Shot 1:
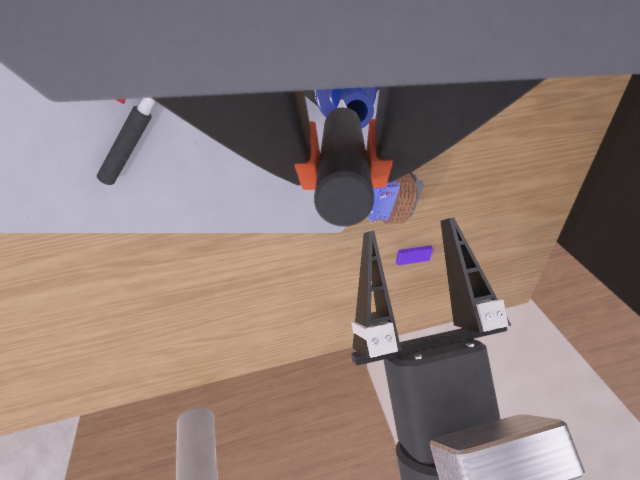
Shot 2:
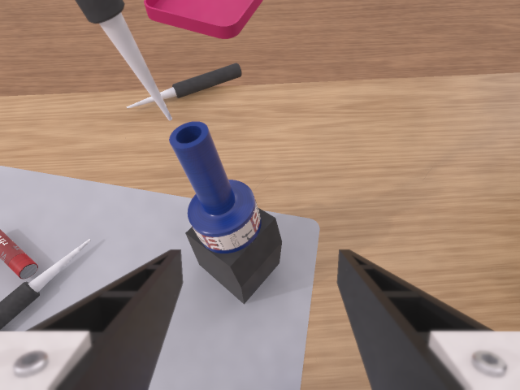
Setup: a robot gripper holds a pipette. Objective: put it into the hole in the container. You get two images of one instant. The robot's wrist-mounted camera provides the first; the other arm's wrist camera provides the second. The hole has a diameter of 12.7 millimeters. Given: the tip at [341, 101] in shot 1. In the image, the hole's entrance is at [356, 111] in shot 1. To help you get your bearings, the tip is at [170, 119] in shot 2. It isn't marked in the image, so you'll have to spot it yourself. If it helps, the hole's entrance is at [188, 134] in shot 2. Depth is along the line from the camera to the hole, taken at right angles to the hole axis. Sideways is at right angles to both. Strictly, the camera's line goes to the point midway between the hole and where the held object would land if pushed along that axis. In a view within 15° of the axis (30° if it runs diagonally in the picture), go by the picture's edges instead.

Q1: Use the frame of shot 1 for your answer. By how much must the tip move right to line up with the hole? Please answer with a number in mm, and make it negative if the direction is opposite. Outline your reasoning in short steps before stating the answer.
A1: Tip at [341, 101], hole at [356, 111]
Gap along the axis ≈ 5.2 mm
Pushed straight in, it lands at [341, 99]
Its miss has a component of 15.7 px left
Scale that way ≈ 1.84 px/mm
Offset = 15.7 / 1.84 = 8.5 mm
=> 8.5
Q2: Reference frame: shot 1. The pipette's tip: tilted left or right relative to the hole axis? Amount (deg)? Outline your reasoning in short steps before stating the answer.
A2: Tip at [341, 101]
50 mm back along its center line: [342, 125]
If it were straight, that would be at [353, 124]
The difference has a component of 10.6 px left
At about 2.42 px/mm, that's 10.6 / 2.42 = 4.4 mm
Its back end leans asin(4.4 / 50) = 5° that way, so its tip points right
=> 5° right
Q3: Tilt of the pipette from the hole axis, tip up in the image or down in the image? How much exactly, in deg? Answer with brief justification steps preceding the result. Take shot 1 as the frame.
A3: Tip at [341, 101]
50 mm back along its center line: [342, 125]
If it were straight, that would be at [353, 124]
The difference has a component of 0.3 px down in the image
At about 2.46 px/mm, that's 0.3 / 2.46 = 0.1 mm
Its back end leans asin(0.1 / 50) = 0° that way
=> 0°
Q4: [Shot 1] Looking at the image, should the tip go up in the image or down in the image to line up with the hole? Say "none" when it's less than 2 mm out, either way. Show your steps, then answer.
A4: Tip at [341, 101], hole at [356, 111]
Gap along the axis ≈ 5.2 mm
Pushed straight in, it lands at [341, 99]
Its miss has a component of 12.6 px up in the image
Scale that way ≈ 1.92 px/mm
Offset = 12.6 / 1.92 = 6.6 mm
=> down
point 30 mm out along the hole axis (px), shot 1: [364, 125]
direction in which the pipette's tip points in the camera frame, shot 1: [0.05, -0.51, 0.86]
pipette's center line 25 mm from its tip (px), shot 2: [143, 74]
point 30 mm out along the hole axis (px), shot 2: [163, 79]
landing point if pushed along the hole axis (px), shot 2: [174, 127]
